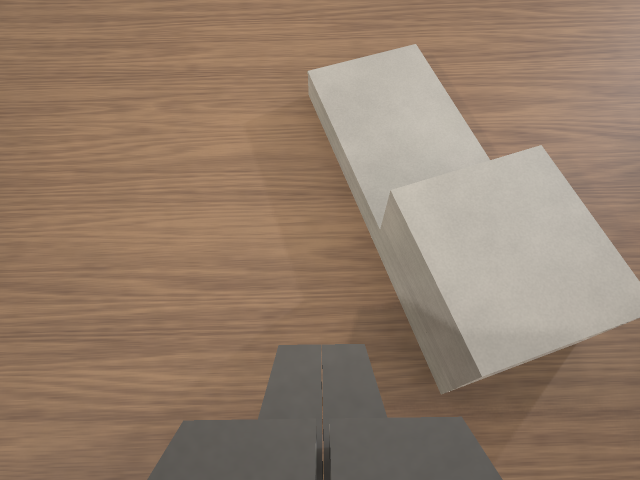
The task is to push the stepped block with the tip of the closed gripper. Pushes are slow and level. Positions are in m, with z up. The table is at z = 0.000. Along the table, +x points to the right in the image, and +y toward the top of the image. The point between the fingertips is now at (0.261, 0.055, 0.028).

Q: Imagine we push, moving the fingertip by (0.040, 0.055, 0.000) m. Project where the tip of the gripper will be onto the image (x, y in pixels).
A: (433, 217)

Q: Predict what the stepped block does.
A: It slides along with almost no turn.
